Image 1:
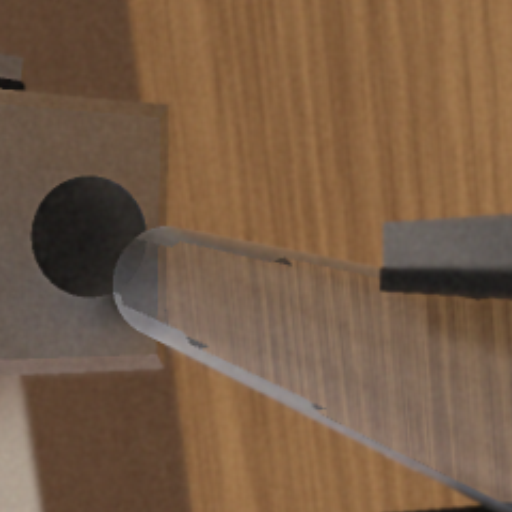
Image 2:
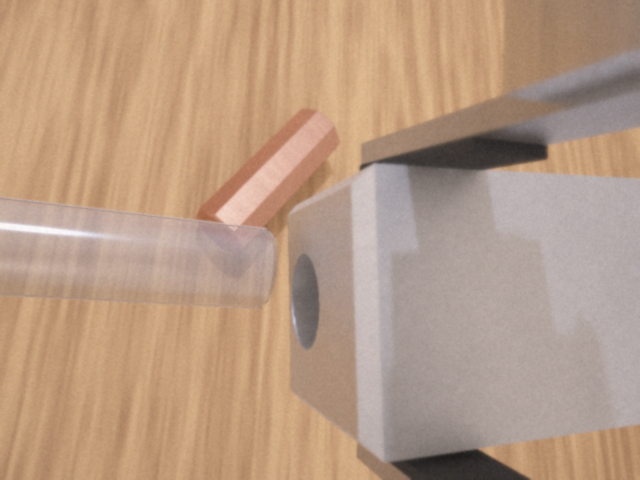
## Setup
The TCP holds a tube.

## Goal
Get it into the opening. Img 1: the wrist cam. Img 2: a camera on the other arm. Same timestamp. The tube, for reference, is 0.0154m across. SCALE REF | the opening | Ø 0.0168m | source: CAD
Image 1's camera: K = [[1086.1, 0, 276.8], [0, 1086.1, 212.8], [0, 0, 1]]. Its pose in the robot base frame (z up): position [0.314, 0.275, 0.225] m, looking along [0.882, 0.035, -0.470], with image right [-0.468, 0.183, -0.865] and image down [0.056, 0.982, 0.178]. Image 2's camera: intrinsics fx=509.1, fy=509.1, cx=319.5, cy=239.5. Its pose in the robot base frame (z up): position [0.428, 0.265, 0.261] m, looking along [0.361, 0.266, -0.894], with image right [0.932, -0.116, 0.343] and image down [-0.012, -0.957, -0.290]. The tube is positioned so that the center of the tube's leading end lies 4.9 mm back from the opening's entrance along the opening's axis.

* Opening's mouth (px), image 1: (90, 236)
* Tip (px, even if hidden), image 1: (164, 281)
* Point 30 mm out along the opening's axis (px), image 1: (184, 232)
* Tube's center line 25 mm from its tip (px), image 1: (234, 305)
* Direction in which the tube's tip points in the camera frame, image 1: [-0.42, -0.06, 0.91]
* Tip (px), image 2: (265, 268)
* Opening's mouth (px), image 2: (304, 301)
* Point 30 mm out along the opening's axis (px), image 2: (121, 307)
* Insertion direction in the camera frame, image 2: [0.95, 0.00, 0.32]
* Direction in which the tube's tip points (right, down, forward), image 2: [0.91, 0.10, 0.40]
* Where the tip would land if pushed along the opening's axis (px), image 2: (290, 268)
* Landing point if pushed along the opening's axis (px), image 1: (150, 280)

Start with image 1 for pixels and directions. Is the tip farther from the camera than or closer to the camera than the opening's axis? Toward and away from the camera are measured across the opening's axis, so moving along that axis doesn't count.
Farther

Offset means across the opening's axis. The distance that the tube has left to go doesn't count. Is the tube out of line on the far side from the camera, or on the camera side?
On the far side from the camera, 9 mm.

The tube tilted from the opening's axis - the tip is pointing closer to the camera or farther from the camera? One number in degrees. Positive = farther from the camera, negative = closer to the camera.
5

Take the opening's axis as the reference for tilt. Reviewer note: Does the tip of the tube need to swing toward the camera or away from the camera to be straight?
The tip needs to swing 5° toward the camera.

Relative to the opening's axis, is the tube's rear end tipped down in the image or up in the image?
Down

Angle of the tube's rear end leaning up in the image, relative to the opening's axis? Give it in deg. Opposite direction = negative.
-5

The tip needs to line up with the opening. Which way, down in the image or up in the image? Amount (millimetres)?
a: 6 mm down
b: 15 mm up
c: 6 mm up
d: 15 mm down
c

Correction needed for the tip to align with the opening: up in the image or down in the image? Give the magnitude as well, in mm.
6 mm up

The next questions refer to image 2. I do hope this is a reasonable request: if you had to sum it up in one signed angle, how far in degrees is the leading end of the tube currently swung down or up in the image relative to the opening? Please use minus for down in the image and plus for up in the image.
-5°
